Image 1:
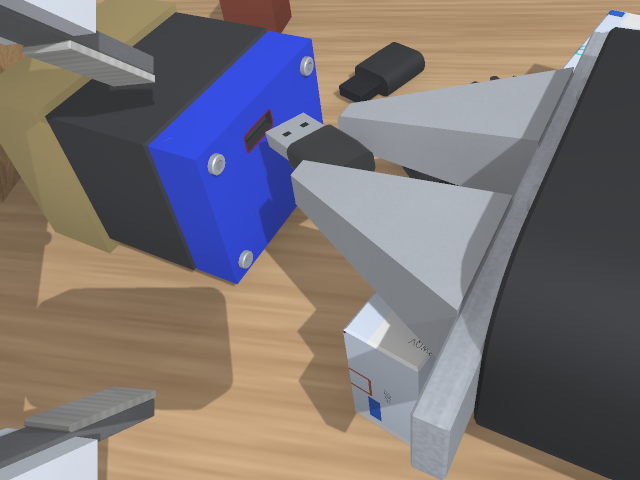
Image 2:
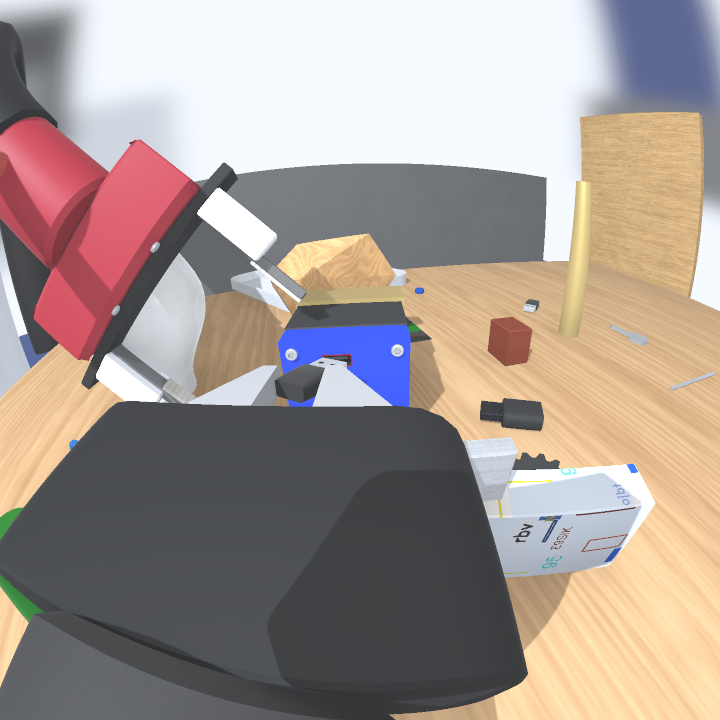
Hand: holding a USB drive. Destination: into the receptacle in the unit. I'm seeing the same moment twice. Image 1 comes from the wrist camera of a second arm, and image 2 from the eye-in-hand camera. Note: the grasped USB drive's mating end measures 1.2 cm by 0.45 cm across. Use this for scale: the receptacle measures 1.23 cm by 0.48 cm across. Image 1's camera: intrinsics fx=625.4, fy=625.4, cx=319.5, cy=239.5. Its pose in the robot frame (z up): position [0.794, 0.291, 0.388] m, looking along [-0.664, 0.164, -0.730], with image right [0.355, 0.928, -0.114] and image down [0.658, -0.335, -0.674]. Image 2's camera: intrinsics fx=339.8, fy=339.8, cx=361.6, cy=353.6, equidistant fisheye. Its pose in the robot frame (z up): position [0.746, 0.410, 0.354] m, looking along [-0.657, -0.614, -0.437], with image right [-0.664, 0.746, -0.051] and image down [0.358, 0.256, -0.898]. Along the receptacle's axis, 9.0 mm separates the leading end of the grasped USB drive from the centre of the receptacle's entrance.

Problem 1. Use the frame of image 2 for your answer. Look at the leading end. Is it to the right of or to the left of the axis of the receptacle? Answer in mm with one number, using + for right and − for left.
-0.5
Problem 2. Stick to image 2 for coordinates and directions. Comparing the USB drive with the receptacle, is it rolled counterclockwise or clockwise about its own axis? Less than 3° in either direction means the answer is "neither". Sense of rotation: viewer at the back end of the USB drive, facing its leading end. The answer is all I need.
neither
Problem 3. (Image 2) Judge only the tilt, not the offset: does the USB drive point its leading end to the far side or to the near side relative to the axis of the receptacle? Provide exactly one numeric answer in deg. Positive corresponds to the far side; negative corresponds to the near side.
1
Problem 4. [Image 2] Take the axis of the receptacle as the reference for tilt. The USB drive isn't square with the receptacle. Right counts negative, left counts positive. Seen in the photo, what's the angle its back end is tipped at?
28°
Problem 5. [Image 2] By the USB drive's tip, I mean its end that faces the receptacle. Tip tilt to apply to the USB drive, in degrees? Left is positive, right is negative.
+28°
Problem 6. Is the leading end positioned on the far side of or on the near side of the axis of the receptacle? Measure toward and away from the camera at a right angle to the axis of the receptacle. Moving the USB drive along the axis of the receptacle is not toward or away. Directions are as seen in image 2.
Near side
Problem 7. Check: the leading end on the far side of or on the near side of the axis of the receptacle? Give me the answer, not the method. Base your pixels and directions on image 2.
Near side
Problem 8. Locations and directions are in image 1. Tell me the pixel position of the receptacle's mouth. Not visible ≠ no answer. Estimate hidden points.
(259, 130)
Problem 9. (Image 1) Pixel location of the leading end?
(286, 129)
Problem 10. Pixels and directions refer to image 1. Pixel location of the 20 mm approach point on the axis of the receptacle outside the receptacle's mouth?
(324, 147)
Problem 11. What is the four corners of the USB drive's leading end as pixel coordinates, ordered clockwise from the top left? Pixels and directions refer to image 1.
(264, 132), (303, 111), (307, 126), (269, 146)
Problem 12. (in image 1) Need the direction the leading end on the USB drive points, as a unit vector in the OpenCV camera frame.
[-0.54, -0.46, 0.70]
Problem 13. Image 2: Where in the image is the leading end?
(334, 364)
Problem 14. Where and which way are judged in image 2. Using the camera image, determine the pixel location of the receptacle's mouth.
(336, 360)
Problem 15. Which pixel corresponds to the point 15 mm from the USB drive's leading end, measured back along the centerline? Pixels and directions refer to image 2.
(313, 377)
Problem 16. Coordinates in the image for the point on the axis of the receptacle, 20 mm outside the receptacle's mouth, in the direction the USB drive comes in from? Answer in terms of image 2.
(332, 384)
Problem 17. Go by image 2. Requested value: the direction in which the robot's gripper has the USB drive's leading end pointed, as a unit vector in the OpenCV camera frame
[0.47, -0.28, 0.84]
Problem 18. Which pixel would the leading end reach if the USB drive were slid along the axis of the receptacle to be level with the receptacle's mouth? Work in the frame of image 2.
(336, 355)
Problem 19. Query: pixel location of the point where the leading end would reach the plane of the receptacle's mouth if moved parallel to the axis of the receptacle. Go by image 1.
(257, 122)
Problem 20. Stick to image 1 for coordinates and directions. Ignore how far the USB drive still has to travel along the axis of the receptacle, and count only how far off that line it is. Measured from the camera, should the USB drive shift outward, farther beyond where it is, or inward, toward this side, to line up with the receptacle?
Outward
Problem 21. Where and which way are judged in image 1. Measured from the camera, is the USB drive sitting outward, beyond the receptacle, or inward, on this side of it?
Inward
